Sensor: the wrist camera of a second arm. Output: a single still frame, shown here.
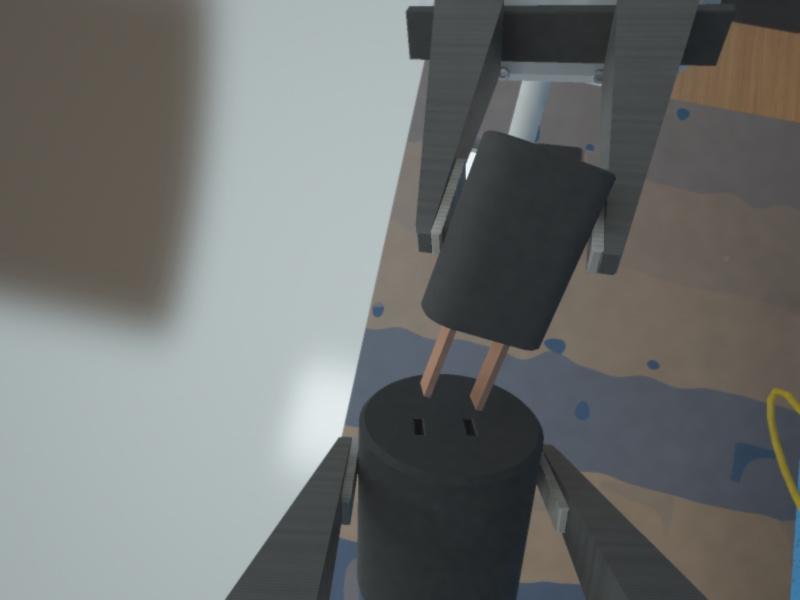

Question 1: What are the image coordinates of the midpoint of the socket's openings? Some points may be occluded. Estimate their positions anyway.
(444, 426)

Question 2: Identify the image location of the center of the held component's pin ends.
(450, 398)

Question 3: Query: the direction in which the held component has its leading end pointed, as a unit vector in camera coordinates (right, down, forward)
[-0.32, 0.90, 0.28]

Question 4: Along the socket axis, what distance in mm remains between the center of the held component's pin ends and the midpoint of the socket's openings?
11 mm

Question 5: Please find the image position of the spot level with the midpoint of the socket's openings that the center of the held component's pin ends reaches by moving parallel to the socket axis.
(446, 437)

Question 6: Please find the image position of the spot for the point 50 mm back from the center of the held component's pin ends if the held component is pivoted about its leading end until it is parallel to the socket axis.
(469, 179)

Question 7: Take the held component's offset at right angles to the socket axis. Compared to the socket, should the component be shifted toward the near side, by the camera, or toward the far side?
Toward the far side, 4 mm.

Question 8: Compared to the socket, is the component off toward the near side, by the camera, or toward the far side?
Toward the near side, 4 mm.

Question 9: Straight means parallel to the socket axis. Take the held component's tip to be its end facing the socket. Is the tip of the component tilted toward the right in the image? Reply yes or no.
no

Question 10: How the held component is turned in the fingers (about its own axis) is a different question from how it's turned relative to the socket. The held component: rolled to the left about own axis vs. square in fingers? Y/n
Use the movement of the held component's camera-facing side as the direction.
no

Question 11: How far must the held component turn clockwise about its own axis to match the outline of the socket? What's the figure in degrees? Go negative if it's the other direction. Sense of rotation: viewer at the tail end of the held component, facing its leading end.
2

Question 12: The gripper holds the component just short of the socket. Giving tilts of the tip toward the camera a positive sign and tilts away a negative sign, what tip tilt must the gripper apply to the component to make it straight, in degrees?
-6°

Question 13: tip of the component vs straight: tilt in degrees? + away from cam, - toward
-6°

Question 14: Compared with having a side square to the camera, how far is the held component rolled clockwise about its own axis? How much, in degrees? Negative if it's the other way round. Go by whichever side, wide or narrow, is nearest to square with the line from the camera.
-21
